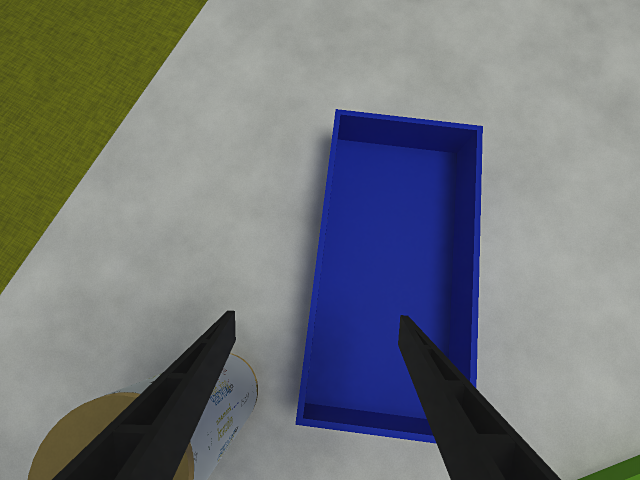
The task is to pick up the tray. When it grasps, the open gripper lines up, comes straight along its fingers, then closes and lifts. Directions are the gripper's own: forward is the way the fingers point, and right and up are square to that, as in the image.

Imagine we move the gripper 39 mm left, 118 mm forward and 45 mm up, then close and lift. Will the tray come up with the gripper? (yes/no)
no

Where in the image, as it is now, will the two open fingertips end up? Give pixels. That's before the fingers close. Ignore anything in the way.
[220, 196] and [316, 199]

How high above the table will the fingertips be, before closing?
16 mm
